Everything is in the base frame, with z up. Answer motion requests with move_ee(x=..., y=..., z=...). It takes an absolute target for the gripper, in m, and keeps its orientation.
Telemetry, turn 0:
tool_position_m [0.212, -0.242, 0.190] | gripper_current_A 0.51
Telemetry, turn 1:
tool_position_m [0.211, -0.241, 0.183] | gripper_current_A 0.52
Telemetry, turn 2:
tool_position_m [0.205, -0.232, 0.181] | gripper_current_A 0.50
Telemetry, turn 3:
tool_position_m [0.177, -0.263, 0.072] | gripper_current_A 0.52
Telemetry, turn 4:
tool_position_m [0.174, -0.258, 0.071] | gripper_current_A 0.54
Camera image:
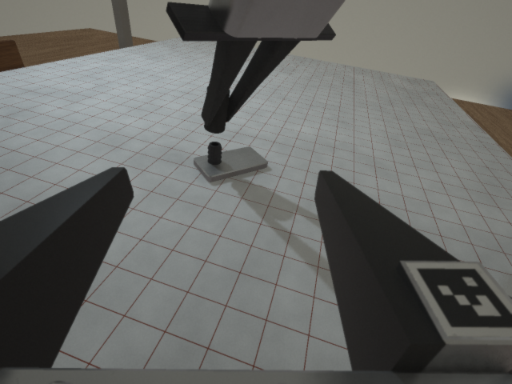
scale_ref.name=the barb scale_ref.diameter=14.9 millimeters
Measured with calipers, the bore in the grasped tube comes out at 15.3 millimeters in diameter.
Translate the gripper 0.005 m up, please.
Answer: move_ee(x=0.174, y=-0.258, z=0.076)
